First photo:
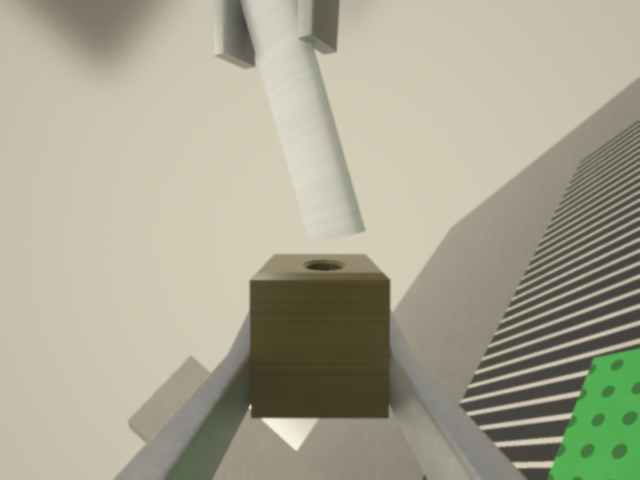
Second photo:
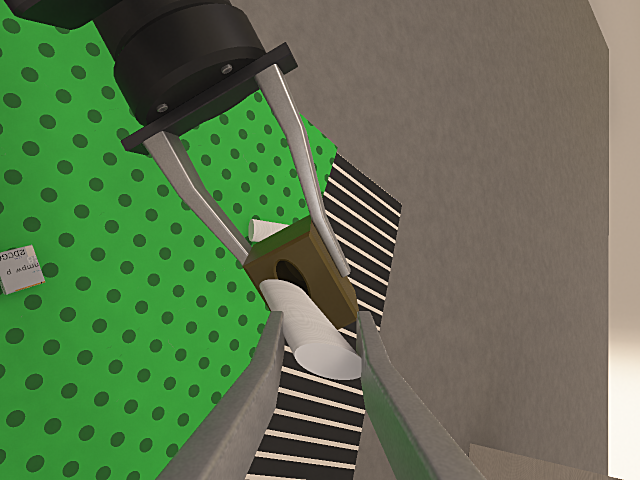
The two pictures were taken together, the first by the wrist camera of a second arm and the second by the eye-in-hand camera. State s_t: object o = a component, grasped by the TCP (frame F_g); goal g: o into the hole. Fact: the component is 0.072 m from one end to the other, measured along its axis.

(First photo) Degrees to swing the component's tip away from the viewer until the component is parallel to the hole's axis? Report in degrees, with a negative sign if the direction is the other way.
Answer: 1
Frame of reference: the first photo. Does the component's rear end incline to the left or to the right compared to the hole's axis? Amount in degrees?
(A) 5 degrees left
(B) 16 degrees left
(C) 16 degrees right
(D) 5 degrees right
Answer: B
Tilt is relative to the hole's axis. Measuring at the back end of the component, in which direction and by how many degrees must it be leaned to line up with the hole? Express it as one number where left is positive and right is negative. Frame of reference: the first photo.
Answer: -16°
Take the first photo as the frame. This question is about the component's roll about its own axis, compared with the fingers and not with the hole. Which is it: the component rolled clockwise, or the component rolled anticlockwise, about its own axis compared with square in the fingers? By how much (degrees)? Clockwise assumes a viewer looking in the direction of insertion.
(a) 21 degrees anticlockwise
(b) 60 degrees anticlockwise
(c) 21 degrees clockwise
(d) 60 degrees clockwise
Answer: c
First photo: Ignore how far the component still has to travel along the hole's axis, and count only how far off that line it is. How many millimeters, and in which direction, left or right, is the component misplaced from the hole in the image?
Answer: 3.4 mm, right
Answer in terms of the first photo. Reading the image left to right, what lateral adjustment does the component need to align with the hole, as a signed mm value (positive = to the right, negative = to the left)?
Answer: -3.4 mm
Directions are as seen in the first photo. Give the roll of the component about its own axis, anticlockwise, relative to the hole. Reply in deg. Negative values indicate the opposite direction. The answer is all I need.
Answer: 39
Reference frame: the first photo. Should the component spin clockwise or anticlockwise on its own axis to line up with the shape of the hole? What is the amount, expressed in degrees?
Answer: Clockwise, 39 degrees
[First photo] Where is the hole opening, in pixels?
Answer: [324, 264]
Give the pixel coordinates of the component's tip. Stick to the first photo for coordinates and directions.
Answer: [336, 237]
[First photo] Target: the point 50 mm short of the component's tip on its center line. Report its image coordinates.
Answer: [285, 60]
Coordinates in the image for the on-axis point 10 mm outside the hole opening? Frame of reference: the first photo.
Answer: [324, 228]
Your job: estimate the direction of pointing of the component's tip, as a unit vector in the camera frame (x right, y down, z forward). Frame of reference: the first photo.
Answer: [0.28, 0.96, 0.04]
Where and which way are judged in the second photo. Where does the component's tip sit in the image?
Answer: [283, 291]
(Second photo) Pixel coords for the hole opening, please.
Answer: [292, 283]
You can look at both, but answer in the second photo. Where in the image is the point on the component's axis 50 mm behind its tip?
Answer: [311, 332]
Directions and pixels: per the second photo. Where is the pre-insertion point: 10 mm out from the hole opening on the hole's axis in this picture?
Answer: [290, 291]
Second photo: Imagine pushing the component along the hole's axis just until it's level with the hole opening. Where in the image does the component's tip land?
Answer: [285, 285]
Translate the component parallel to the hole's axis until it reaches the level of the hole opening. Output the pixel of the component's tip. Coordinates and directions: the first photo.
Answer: [336, 264]
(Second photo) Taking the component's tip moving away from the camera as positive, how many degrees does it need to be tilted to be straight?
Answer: -9°
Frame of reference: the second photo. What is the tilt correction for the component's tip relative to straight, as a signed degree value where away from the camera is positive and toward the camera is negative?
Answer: -9°
